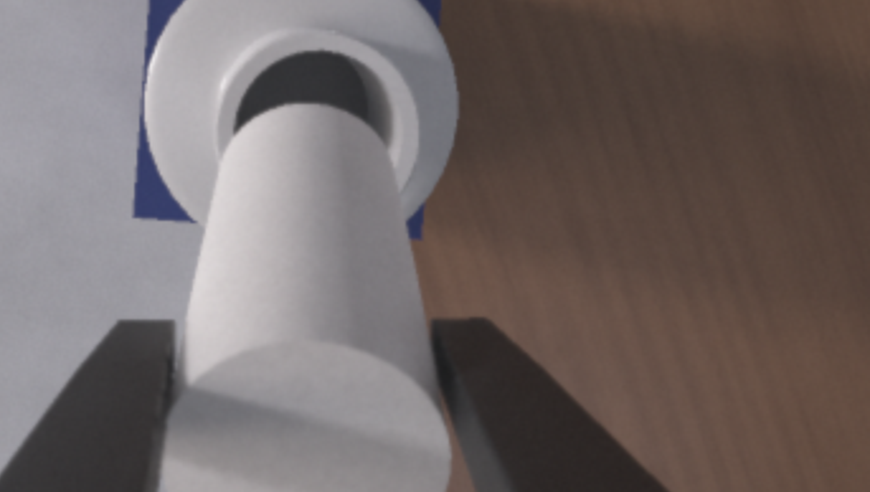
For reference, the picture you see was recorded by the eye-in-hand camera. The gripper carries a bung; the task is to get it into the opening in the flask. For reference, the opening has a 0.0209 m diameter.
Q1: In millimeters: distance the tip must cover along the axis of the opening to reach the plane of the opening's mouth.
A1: Hard to tell from nearly end-on: probably 17 to 34 mm. A look from the side would settle it.
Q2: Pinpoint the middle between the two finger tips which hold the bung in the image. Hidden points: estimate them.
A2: [302, 339]
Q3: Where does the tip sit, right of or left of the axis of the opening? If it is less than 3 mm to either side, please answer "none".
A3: none
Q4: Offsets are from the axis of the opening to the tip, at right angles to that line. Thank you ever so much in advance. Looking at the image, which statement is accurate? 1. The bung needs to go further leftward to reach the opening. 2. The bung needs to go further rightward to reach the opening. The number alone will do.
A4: 2
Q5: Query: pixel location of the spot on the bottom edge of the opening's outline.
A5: [317, 218]
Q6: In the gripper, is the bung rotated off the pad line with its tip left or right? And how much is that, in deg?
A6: 3 degrees right
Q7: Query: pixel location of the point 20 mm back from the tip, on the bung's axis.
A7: [305, 287]
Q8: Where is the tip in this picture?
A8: [306, 183]
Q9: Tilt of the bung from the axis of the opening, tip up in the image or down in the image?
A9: up
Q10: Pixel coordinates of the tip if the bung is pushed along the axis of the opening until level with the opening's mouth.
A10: [298, 160]
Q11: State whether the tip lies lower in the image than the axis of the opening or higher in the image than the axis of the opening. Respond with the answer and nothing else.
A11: lower
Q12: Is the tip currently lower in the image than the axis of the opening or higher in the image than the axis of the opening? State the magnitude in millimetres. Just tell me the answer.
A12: 3 mm lower
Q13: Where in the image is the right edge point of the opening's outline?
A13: [402, 134]
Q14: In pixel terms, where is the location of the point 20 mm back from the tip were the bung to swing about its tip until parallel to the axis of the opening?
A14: [317, 213]
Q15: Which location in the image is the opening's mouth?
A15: [317, 134]
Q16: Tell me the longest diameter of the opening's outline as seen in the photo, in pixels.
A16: 169
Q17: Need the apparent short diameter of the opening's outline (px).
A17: 167
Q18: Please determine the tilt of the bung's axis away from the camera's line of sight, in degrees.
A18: 29
